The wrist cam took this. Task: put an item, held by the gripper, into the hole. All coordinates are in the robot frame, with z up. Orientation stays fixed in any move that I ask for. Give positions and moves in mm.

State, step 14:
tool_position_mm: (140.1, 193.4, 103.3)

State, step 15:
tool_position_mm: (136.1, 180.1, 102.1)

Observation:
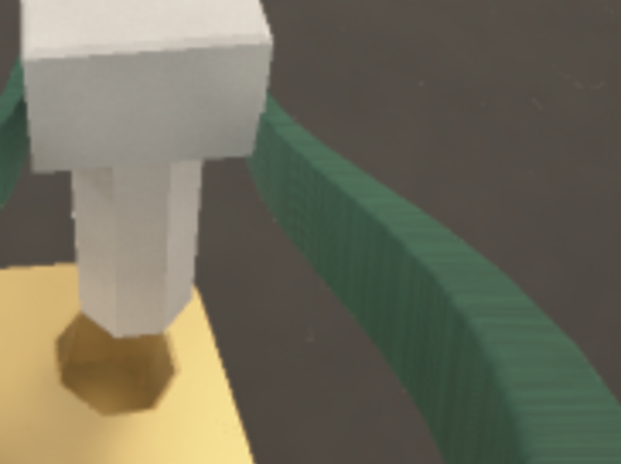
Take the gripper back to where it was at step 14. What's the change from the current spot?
(4.0, 13.3, 1.2)
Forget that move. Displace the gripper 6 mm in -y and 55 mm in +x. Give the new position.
(191.1, 174.1, 102.1)
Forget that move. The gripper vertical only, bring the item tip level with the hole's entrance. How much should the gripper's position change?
(0.0, 0.0, -14.8)
